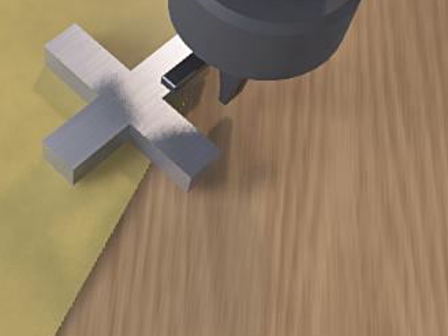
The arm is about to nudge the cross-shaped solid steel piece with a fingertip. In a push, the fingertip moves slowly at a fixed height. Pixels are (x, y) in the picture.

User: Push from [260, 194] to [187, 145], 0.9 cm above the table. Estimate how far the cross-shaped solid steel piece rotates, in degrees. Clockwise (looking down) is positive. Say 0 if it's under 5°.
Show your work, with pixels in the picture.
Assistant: In the picture, it goes mostly left.
The center of mass is at [129, 105].
The push's line passes through the center of mass.
Pushing left, through the center of mass, slides it with almost no turn.
Answer: 0
